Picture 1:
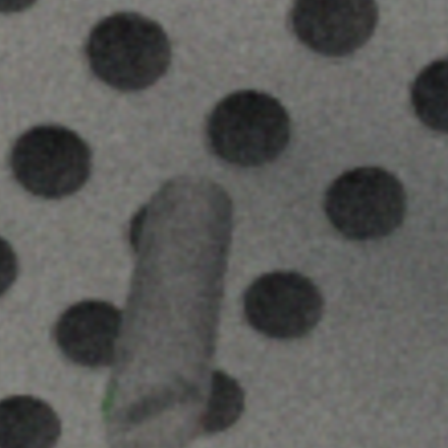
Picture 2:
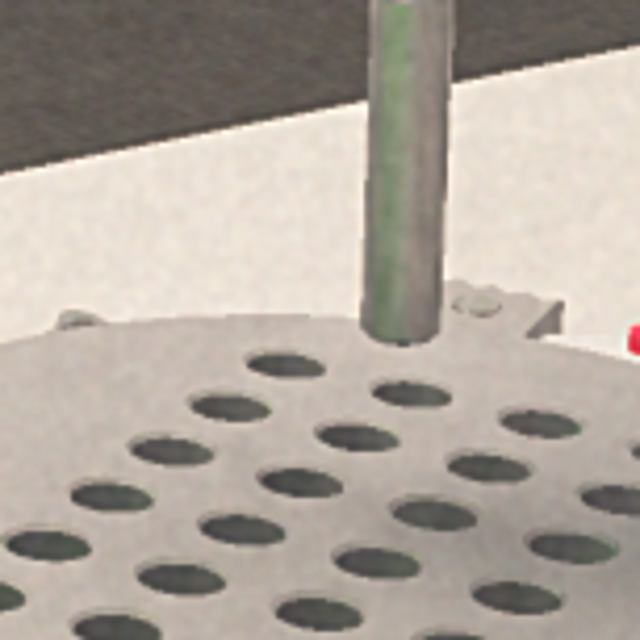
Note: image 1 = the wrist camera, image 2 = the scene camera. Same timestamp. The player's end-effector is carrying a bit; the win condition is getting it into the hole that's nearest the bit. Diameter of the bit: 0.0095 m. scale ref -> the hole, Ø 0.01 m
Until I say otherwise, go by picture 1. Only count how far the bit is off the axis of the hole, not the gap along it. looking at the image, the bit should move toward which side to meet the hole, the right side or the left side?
the right side

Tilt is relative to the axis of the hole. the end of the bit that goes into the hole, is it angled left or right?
right

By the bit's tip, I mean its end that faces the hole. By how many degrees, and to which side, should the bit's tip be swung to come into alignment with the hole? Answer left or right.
2 degrees, left

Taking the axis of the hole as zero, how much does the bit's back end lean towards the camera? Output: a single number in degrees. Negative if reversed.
0

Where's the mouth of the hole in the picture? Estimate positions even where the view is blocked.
[249, 131]

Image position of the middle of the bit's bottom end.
[191, 210]

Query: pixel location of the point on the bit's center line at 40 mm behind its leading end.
[155, 400]

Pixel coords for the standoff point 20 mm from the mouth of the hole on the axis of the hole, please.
[246, 204]

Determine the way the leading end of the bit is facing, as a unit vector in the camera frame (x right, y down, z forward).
[0.12, -0.49, 0.86]

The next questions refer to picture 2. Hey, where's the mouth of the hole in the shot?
[435, 511]

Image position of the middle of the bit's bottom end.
[400, 334]

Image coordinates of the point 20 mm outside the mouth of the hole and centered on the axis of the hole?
[448, 355]

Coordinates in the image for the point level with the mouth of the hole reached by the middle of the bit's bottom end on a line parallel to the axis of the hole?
[385, 510]

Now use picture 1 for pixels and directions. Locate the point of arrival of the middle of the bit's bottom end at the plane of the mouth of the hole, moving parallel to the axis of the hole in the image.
[199, 127]

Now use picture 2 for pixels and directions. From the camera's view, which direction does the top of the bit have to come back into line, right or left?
Right
